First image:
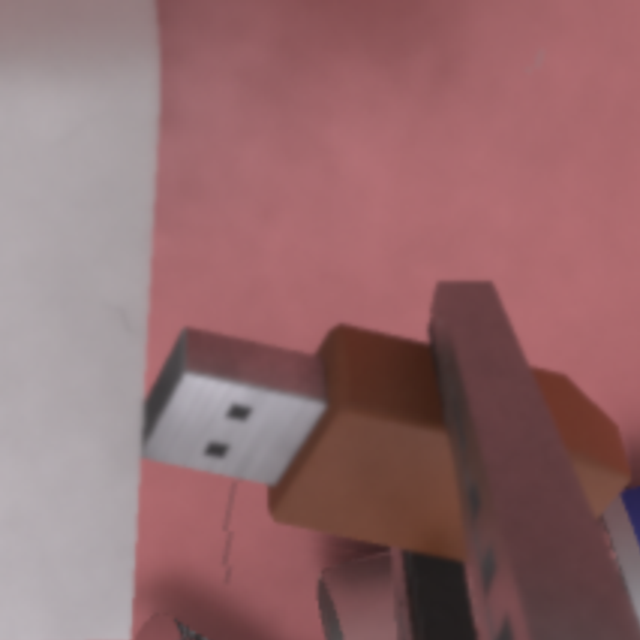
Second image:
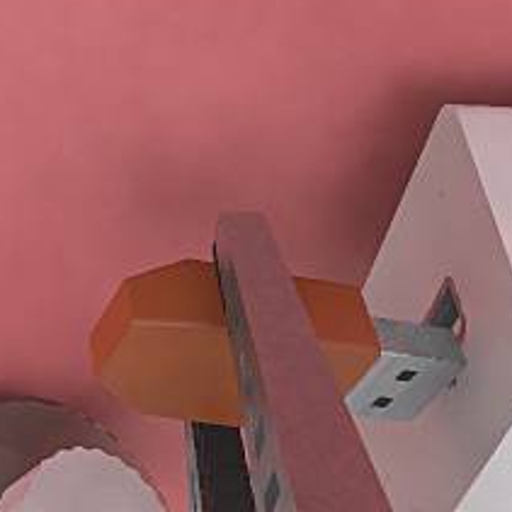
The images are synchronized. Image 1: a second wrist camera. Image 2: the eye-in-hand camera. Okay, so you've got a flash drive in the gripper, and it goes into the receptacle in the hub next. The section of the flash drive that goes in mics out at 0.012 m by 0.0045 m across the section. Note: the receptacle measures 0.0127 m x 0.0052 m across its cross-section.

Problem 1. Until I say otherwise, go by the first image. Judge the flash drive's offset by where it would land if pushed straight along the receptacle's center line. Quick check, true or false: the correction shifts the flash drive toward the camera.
False
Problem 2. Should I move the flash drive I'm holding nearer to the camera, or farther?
I should move it farther.
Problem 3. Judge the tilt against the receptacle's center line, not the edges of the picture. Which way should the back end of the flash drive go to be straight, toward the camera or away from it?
Toward the camera, by 10°.
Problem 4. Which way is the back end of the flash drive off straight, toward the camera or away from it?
Away from the camera, by 10°.
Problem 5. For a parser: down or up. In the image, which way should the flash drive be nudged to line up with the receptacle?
up
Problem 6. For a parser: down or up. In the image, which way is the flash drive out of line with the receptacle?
down
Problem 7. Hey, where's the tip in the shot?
(159, 392)
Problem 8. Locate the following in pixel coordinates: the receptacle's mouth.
(127, 334)
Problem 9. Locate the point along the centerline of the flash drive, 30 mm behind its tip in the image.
(503, 466)
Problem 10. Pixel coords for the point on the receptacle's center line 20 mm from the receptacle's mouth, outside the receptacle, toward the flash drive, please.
(366, 329)
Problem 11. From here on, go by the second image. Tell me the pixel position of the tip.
(432, 376)
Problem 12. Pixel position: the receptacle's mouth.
(439, 335)
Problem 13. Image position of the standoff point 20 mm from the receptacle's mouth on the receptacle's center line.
(264, 325)
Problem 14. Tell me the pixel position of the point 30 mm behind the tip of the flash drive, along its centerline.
(183, 340)
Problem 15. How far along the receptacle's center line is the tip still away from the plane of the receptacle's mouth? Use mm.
2.3 mm
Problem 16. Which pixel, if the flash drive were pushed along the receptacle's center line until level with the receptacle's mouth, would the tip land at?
(453, 377)
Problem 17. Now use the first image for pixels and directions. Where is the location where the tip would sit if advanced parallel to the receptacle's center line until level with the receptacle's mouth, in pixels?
(130, 393)
